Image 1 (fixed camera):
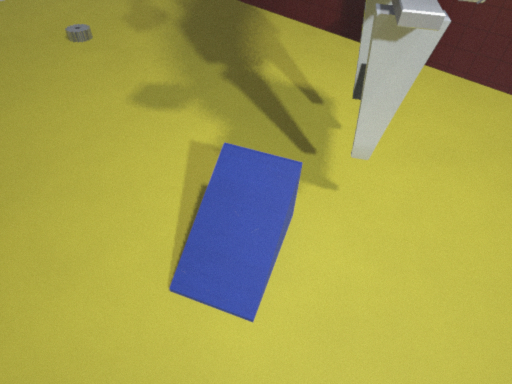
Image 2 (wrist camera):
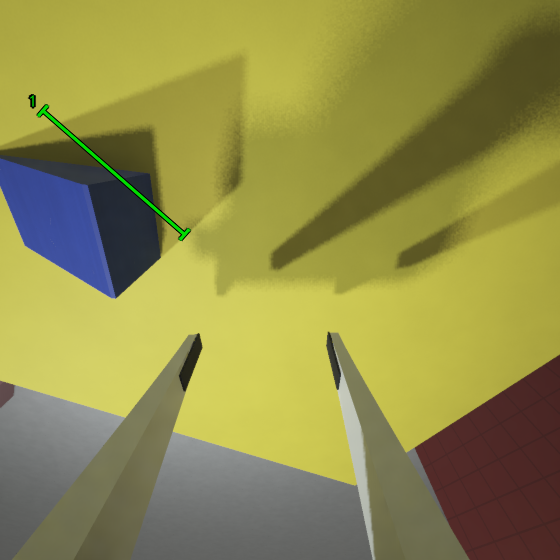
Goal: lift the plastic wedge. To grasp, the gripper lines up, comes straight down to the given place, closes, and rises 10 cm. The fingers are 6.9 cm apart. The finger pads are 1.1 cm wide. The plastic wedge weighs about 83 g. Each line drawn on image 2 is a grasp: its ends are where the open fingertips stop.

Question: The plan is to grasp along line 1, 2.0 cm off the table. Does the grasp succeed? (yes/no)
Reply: no
